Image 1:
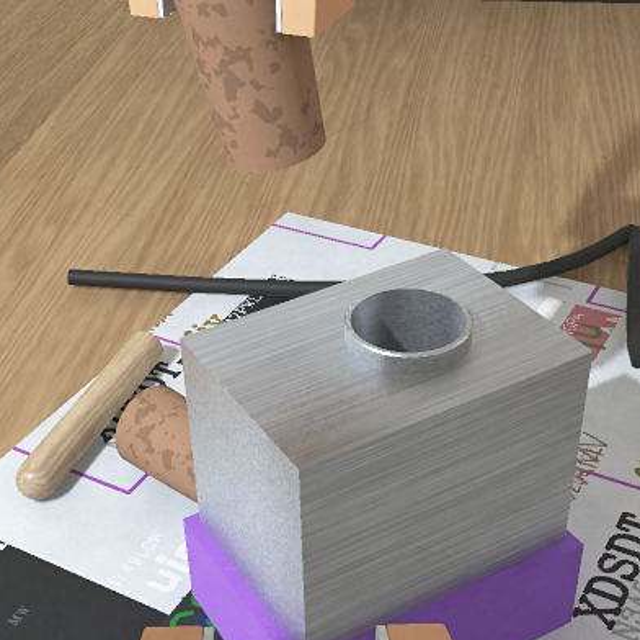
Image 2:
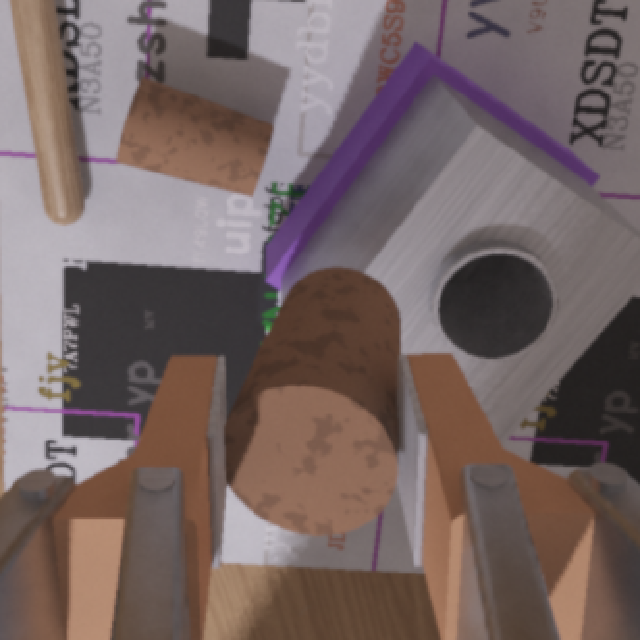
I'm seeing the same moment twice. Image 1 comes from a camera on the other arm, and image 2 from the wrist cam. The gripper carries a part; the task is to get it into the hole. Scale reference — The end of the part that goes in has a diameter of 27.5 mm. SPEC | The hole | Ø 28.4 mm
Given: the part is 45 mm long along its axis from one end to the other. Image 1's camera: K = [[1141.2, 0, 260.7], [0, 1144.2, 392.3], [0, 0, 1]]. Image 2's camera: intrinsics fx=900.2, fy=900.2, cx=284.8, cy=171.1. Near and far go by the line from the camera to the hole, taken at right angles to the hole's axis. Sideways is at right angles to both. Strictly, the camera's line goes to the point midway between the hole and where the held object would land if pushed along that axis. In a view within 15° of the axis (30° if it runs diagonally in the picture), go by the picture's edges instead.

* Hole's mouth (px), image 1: x=408, y=319
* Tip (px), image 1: x=277, y=149
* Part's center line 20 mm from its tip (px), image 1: x=257, y=73
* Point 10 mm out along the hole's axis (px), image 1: x=409, y=284
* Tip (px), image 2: x=340, y=320
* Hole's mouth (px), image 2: x=495, y=306
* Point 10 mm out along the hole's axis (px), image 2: x=505, y=325
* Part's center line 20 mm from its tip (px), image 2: x=327, y=374
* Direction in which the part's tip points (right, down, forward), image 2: [0.18, -0.35, 0.92]
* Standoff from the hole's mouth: 32.5 mm
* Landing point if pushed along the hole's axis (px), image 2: x=331, y=259
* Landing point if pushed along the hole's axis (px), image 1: x=282, y=262
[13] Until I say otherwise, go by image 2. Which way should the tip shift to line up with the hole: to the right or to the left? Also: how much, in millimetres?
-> Right, 33.7 mm
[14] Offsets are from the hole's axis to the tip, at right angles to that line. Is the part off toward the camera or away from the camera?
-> toward the camera
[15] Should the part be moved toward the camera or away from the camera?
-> away from the camera
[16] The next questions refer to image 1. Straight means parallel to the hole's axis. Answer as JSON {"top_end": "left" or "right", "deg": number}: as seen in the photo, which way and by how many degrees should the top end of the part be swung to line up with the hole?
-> {"top_end": "right", "deg": 11.3}
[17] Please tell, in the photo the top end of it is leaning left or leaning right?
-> left
